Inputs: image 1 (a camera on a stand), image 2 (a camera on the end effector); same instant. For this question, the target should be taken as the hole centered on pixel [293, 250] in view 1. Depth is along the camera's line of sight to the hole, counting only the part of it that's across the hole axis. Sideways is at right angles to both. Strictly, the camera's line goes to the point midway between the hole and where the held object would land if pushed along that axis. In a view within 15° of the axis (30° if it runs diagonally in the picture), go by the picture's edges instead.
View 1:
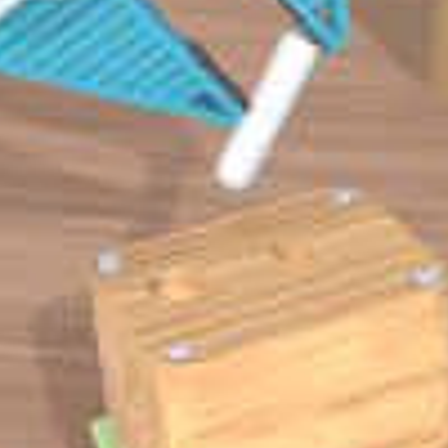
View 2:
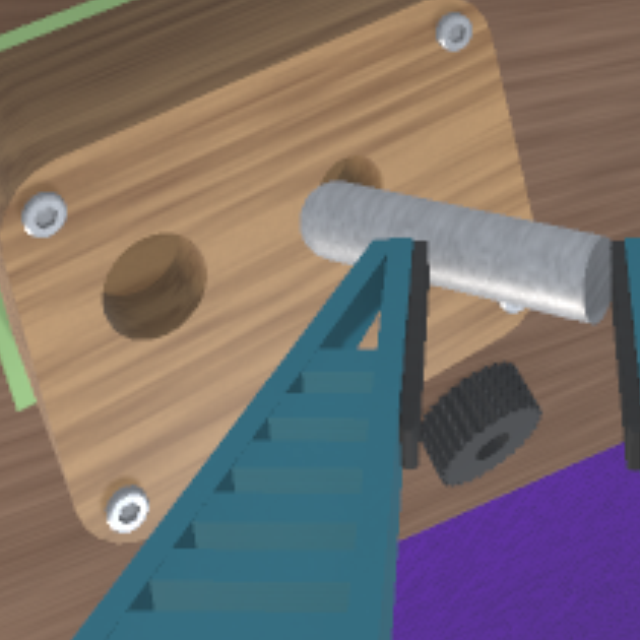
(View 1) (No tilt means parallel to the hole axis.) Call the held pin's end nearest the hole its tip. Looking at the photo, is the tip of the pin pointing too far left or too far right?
It's pointing too far left.

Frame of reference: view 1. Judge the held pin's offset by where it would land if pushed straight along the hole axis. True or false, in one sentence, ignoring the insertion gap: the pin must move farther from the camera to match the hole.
False, it must not move farther from the camera.

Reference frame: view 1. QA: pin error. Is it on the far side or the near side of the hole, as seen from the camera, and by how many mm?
Far side, 4.2 mm

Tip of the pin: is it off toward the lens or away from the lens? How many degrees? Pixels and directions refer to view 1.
Toward the lens, 7°

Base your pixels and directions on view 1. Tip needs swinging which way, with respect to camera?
Away from the camera.

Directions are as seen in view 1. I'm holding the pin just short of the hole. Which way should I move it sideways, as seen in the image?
Right.
